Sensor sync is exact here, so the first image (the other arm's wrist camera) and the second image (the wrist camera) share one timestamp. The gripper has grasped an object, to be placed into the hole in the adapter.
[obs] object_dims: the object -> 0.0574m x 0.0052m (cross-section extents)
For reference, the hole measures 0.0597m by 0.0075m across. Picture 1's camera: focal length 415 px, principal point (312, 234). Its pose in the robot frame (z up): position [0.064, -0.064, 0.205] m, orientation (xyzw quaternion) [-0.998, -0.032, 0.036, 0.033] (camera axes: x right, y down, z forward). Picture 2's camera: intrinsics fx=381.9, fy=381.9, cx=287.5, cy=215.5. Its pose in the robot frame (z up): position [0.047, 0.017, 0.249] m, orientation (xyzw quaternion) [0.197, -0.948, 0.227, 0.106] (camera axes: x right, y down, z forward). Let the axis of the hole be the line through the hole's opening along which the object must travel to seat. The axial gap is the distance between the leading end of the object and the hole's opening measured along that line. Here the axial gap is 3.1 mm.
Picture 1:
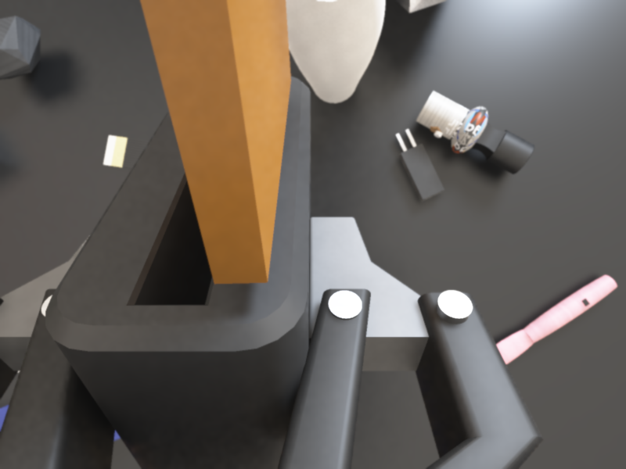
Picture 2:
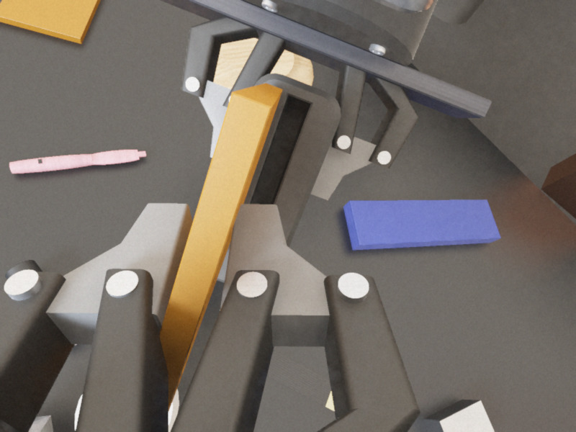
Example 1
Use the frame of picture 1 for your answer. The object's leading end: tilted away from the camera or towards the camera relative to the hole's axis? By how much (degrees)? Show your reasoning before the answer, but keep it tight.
If it were straight, the object would be seen about 62° from end-on
It's seen about 63° from end-on
Its back end leans 63 - 62 = 1° away from the camera, so its leading end points towards the camera
Answer: towards, 1°

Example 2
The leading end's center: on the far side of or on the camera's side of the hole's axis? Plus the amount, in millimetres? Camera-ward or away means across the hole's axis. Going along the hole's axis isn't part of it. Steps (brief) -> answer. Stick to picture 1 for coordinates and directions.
Picture 1: leading end at (266, 147), hole at (217, 158)
Picture 2: leading end at (244, 175), hole at (267, 188)
Let g be the gap along the axis, d the offset away from picture 1's camera, and s the offset to the right in picture 1
s ≈ 7.7 mm
In picture 1 it looks 0.7 mm out along the axis: 0.87 g + 0.49 d - 0.03 s = 0.7
In picture 2 it looks -1.5 mm out along the axis: 0.26 g + 0.95 d + 0.16 s = -1.5
Solving: g = 3.2 mm, d = -3.7 mm
Answer: camera's side, 3.7 mm

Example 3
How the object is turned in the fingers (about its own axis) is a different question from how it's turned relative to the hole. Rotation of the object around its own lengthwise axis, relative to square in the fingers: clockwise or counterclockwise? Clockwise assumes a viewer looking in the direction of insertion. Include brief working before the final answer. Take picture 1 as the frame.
Across its leading end, its midline runs from (249, 148) to (283, 147)
Square in the fingers, that would run from (249, 150) to (282, 144)
So it's rolled about 20° clockwise
Answer: clockwise

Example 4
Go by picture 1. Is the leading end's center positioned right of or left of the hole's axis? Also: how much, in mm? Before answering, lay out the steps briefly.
Leading end at (266, 147), hole at (217, 158)
Gap along the axis ≈ 3.1 mm
Pushed straight in, it lands at (267, 165)
Its miss has a component of 48.7 px right
Scale that way ≈ 6.37 px/mm
Offset = 48.7 / 6.37 = 7.6 mm
Answer: right, 7.6 mm

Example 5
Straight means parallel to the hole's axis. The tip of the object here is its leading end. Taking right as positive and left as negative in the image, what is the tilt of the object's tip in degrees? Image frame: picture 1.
2°

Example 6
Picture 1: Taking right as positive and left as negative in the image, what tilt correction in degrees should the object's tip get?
-2°

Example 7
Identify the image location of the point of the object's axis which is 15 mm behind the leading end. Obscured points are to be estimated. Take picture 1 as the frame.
(254, 42)

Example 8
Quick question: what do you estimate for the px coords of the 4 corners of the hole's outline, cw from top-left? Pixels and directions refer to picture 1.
(224, 88), (259, 88), (204, 301), (133, 301)

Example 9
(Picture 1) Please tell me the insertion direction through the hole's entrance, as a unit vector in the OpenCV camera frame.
[0.00, 0.76, 0.65]

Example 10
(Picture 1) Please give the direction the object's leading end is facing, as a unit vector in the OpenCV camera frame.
[0.03, 0.77, 0.63]

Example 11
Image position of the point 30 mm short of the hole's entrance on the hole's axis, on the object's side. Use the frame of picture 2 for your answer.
(257, 216)

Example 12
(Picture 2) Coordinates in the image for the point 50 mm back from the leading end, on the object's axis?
(215, 237)

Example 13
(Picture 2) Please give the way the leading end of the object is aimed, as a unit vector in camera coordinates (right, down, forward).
[0.01, -0.34, 0.94]

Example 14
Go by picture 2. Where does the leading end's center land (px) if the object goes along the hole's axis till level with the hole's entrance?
(245, 173)
